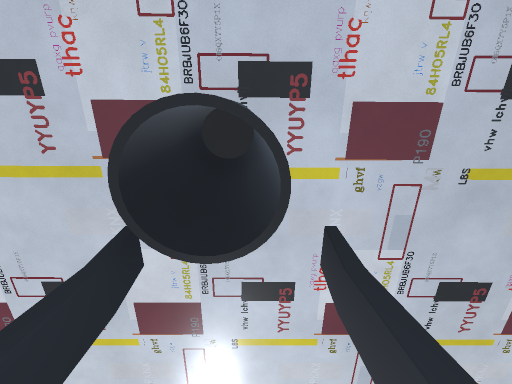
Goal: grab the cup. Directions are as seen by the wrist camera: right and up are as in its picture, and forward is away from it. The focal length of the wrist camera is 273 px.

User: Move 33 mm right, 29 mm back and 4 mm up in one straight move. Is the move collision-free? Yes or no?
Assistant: No

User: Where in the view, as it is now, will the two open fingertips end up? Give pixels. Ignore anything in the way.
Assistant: [201, 252] and [439, 252]
